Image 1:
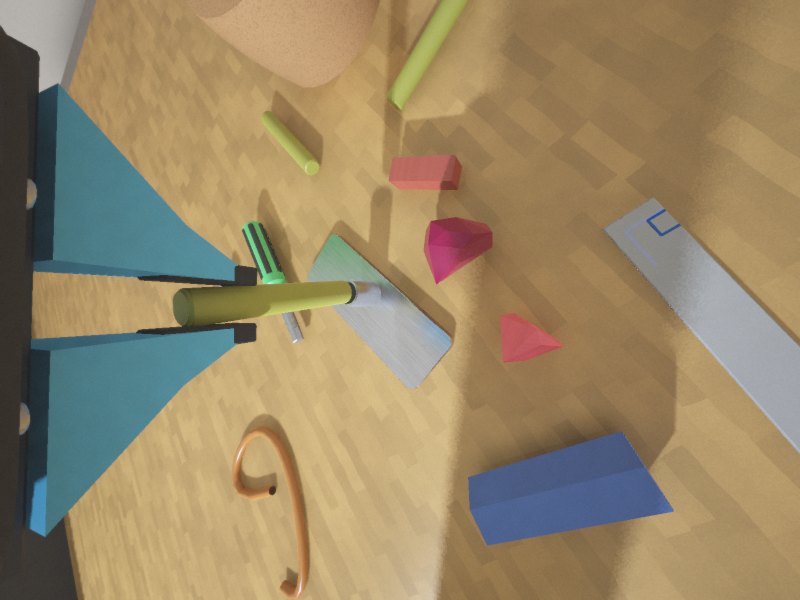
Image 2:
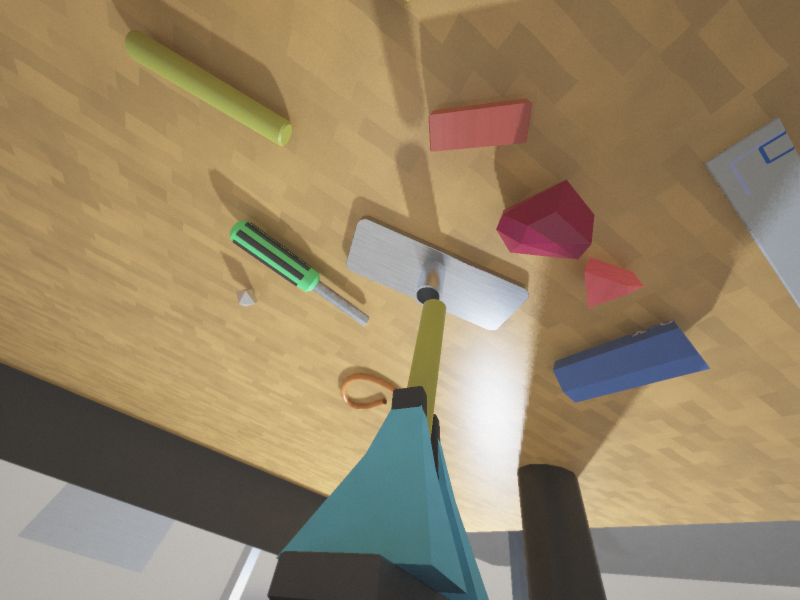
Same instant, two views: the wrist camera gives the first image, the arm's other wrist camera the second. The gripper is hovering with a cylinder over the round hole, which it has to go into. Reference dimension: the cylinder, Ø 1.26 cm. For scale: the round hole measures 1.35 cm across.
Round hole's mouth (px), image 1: (346, 292)
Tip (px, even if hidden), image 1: (343, 291)
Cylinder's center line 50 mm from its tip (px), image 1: (259, 300)
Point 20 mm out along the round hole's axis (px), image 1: (322, 291)
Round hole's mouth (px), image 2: (427, 296)
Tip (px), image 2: (434, 305)
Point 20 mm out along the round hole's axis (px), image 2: (422, 321)
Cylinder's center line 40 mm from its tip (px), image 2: (424, 371)
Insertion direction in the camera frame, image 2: [0.21, -0.64, 0.74]
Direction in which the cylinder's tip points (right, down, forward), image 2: [0.21, -0.72, 0.66]
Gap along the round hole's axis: 9.0 mm
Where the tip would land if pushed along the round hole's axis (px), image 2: (436, 295)
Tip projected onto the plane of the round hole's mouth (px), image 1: (353, 292)
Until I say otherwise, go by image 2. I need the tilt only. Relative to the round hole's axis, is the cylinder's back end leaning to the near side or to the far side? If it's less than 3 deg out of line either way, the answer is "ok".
Far side
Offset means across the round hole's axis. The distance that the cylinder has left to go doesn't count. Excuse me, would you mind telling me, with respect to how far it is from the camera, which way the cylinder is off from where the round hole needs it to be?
Too near the camera
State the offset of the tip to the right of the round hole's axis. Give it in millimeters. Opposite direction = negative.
4.7
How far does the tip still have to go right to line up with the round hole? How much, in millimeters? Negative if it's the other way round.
-4.7
